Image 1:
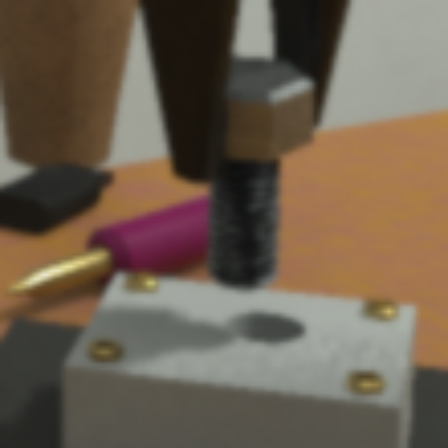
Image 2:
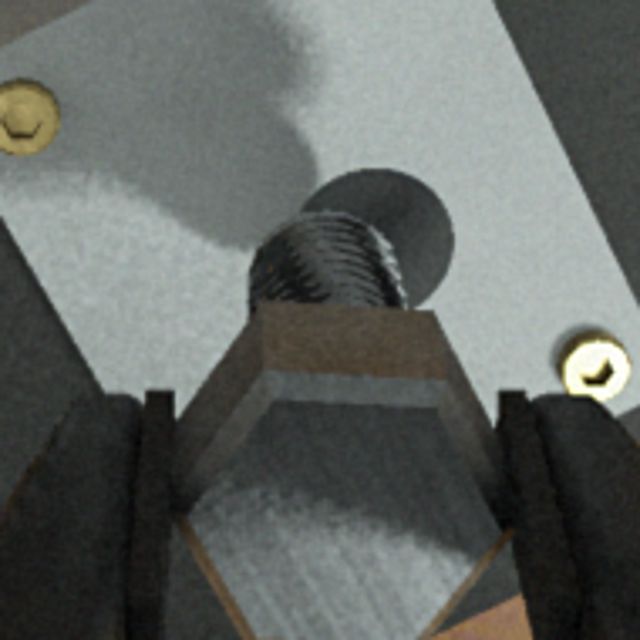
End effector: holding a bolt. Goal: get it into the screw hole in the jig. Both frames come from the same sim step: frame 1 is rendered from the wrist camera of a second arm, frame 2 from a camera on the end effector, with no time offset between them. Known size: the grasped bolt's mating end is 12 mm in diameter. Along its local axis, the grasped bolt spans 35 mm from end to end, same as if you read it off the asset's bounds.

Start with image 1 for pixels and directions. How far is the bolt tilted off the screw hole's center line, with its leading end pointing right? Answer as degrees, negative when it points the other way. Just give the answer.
1
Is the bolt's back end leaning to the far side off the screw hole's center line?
No
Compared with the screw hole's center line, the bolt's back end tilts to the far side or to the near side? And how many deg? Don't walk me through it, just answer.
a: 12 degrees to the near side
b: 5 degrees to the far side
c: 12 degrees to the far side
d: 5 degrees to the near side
d
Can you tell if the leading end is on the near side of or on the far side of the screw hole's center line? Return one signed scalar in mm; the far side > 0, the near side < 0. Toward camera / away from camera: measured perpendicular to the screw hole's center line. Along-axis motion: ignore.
-3.5
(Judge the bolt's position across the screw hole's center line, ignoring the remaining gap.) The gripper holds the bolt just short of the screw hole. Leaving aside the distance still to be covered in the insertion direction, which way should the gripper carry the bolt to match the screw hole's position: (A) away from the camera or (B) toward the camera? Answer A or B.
A
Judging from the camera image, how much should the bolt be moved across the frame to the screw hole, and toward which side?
3.9 mm toward the right
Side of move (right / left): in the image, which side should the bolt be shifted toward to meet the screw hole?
Right
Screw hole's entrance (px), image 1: x=264, y=327
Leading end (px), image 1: x=242, y=275
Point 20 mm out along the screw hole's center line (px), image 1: x=268, y=212
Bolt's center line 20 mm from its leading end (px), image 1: x=244, y=162
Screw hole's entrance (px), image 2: x=372, y=246
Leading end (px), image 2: x=323, y=279
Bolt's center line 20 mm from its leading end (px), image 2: x=334, y=403
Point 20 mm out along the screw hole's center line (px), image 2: x=410, y=347
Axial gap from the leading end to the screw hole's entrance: 10.1 mm
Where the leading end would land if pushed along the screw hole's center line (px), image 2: x=309, y=232
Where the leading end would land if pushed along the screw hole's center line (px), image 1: x=240, y=333
